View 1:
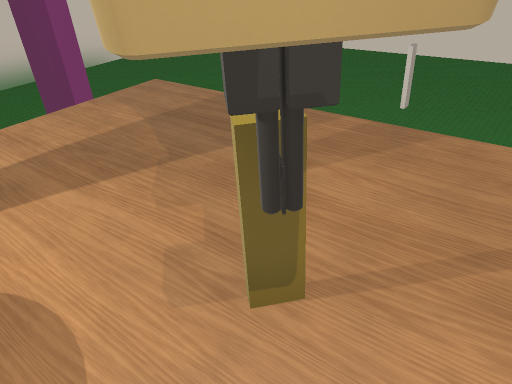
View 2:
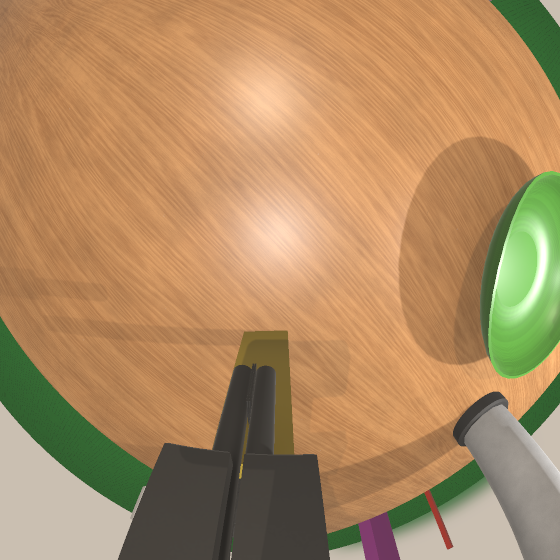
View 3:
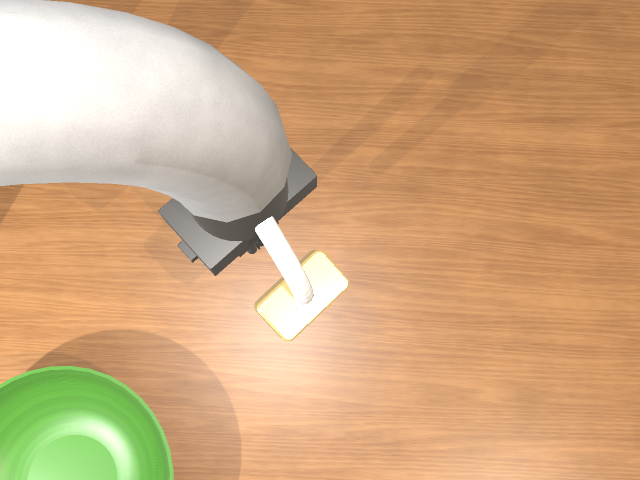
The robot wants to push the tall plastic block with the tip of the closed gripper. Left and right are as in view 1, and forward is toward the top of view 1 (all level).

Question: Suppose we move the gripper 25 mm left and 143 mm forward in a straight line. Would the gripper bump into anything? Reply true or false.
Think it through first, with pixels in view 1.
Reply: Path of the gripper's tip: (281, 206) to (237, 103)
Height above the table: 84 mm to 84 mm
After 15 mm, a finger hits the tall plastic block at (247, 123).
Answer: true
